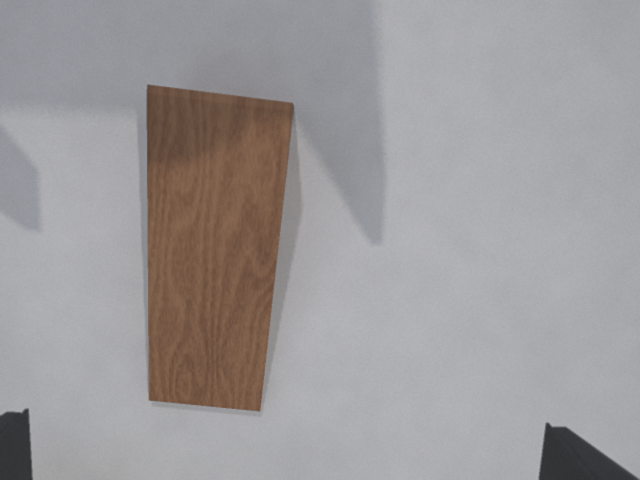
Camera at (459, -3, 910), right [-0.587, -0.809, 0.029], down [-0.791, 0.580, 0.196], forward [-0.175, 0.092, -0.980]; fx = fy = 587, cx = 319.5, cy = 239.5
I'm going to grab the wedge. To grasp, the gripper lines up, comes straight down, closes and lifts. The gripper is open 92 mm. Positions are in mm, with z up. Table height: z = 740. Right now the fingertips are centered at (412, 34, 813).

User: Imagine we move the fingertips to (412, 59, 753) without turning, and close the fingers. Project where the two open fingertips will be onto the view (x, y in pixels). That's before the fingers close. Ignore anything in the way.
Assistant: (61, 384) and (384, 393)

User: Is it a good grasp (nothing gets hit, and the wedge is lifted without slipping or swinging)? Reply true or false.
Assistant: false
